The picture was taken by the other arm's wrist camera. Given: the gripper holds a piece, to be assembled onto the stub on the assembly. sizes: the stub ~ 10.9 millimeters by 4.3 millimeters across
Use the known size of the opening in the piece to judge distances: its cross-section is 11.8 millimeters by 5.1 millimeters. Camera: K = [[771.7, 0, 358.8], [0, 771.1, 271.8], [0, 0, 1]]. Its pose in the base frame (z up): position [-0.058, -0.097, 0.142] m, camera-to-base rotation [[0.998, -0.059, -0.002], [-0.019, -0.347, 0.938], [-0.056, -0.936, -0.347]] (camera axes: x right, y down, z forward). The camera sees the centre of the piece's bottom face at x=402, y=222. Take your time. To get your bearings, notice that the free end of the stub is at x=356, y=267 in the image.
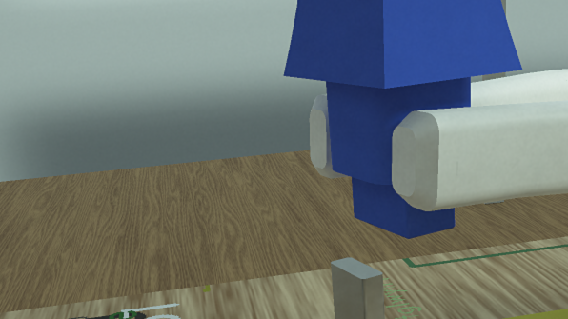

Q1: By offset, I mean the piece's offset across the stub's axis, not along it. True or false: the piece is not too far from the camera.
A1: True
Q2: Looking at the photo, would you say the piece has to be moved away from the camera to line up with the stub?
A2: Yes
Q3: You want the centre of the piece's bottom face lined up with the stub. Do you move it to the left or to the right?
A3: Left
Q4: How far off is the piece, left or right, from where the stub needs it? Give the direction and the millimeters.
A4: 7.9 mm right
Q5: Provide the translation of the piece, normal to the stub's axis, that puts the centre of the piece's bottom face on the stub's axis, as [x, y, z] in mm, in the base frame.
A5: [-7.8, 6.5, 0.0]
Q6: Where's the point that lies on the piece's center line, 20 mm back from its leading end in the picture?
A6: x=397, y=92
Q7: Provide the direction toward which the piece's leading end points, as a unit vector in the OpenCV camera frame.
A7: [0.06, 0.94, 0.34]
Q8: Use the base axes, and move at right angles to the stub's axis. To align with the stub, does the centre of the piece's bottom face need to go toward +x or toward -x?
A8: -x
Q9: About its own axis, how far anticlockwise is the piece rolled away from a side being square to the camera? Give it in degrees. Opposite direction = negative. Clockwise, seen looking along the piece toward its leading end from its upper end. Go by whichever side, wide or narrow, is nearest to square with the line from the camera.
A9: 34
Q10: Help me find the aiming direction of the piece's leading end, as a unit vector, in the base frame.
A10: [0.00, -0.01, -1.00]
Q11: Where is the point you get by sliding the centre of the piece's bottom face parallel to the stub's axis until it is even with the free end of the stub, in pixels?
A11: x=404, y=278
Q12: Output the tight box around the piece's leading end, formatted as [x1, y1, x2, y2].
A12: [352, 207, 456, 240]
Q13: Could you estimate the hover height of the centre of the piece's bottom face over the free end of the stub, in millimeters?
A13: 9.4
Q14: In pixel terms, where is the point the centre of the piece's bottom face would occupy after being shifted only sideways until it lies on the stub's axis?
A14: x=352, y=214
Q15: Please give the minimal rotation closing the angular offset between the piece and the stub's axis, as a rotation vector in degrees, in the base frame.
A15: [0, 0, 0]
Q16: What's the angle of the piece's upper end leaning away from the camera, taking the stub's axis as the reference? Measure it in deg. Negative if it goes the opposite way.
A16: 0
